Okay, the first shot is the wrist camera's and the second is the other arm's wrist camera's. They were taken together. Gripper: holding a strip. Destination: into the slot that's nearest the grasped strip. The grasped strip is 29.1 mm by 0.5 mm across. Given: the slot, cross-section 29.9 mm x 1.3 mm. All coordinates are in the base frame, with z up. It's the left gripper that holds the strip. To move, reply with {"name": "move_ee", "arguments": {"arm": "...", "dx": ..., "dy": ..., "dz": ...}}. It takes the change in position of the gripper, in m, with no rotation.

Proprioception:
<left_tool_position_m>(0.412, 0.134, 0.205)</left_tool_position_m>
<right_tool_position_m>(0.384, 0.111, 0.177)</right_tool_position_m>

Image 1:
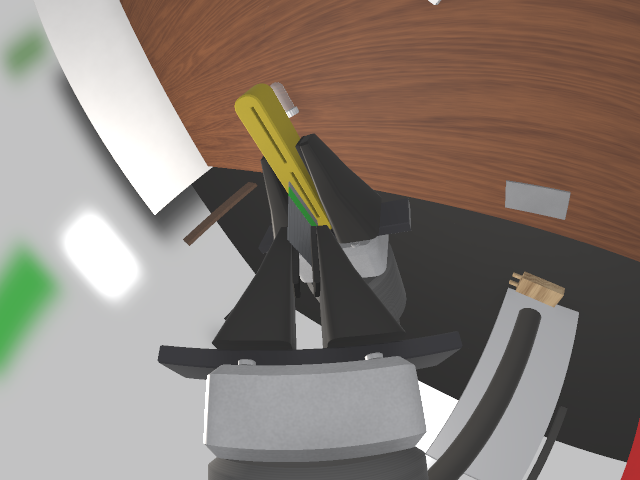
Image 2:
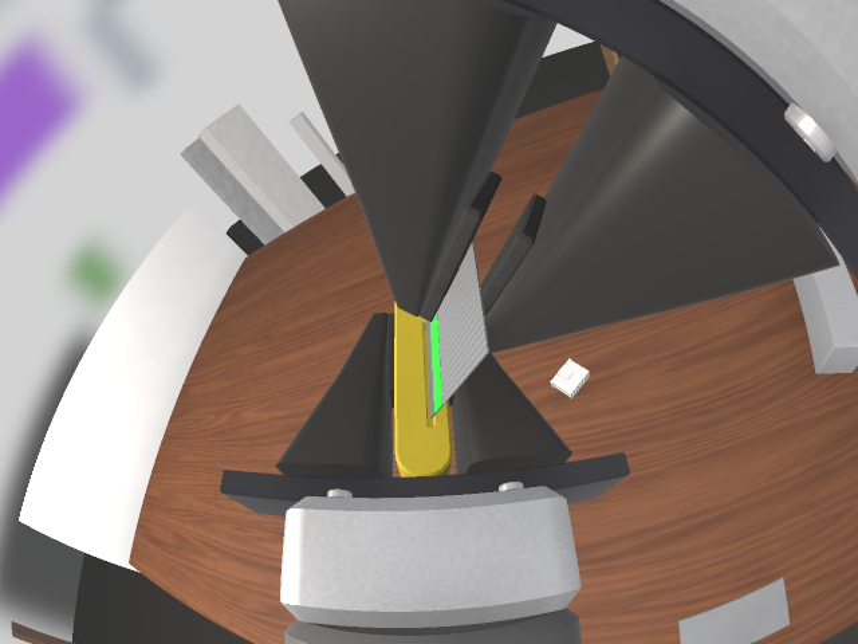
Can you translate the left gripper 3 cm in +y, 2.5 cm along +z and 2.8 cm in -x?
{"name": "move_ee", "arguments": {"arm": "left", "dx": -0.028, "dy": 0.030, "dz": 0.025}}
